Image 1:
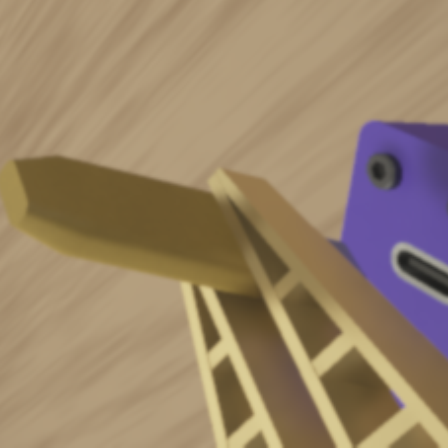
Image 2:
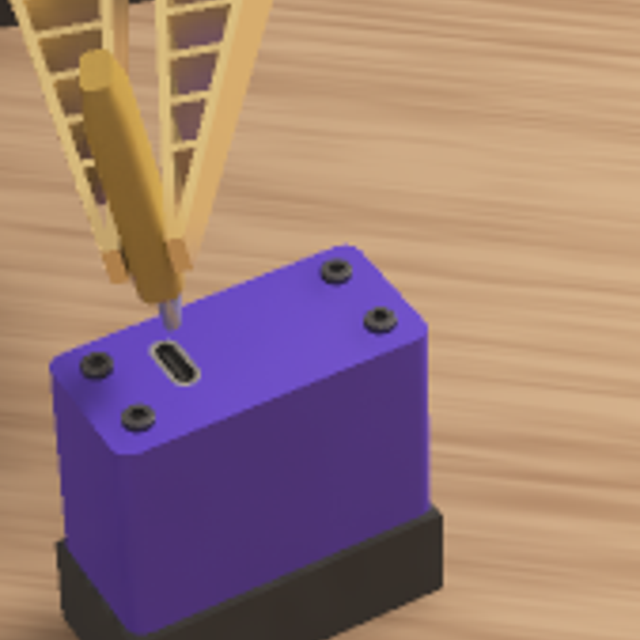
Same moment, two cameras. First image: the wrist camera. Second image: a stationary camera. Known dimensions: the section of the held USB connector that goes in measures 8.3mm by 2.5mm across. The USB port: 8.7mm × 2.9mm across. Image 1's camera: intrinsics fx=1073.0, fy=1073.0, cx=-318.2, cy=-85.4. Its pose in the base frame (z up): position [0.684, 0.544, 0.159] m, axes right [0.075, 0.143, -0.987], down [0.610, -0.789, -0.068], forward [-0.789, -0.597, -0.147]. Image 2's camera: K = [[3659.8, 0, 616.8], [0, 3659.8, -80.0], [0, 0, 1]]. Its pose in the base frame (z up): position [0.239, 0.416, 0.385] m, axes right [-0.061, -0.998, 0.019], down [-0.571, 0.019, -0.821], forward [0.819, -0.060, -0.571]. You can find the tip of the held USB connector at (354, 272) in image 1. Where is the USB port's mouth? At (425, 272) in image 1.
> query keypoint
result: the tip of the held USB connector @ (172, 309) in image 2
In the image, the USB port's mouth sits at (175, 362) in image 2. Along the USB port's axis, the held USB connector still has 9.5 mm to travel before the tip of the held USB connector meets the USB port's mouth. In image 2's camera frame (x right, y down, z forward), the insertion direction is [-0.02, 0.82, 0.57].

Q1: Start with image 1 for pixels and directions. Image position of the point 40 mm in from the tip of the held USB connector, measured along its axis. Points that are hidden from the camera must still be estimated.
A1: (49, 201)

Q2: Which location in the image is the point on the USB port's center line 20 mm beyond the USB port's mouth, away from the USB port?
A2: (273, 269)

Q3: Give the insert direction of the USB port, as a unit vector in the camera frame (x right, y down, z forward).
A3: [0.99, 0.07, 0.15]

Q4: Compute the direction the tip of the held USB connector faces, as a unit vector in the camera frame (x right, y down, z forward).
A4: [0.95, 0.25, 0.17]

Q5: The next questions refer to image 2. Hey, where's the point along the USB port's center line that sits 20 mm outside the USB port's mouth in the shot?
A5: (167, 249)

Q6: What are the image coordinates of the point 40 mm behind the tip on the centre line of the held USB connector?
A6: (103, 96)

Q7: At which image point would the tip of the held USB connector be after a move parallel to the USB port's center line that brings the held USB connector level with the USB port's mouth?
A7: (176, 362)

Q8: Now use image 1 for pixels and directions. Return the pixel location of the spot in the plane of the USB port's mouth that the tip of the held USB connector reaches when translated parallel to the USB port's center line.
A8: (425, 273)

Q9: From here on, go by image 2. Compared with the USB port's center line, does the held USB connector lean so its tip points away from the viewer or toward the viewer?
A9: Away

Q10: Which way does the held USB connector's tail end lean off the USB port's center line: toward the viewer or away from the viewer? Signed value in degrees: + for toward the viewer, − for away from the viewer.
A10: 4.6

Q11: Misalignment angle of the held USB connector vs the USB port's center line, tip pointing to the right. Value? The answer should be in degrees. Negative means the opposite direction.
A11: 9.9

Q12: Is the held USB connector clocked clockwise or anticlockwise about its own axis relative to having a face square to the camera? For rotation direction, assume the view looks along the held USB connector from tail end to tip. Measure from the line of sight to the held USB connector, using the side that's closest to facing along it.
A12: Clockwise

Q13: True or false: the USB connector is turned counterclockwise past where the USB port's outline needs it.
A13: False

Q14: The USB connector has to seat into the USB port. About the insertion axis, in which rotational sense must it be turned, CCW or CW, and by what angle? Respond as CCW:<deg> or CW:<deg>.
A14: CCW:26.9

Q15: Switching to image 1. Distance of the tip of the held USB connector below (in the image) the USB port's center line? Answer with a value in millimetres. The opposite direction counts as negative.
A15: 0.1
